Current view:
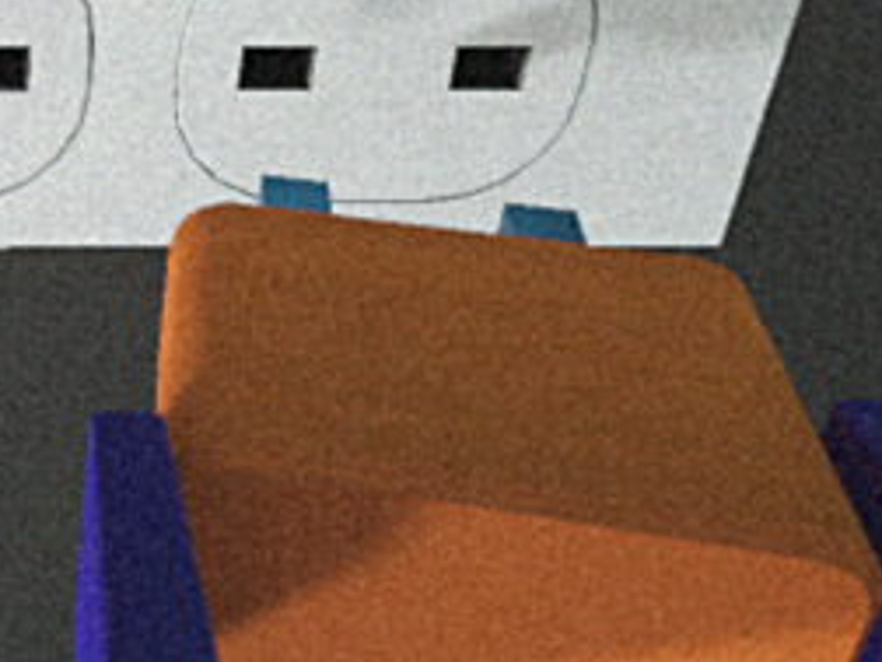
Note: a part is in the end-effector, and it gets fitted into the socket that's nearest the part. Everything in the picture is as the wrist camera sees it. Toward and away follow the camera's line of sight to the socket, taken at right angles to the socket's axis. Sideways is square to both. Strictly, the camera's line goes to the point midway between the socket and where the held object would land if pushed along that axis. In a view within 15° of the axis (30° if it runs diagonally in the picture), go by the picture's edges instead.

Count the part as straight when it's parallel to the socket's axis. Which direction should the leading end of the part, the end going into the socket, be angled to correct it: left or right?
left

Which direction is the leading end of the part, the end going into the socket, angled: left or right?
right

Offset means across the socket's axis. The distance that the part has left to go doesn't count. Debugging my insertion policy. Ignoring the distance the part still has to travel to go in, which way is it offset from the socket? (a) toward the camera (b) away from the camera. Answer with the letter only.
b

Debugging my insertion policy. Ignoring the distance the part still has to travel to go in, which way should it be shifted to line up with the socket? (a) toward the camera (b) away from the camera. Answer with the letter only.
a

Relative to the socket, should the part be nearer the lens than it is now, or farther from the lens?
Nearer

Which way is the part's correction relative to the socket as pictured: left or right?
Right

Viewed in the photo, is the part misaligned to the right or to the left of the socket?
Left
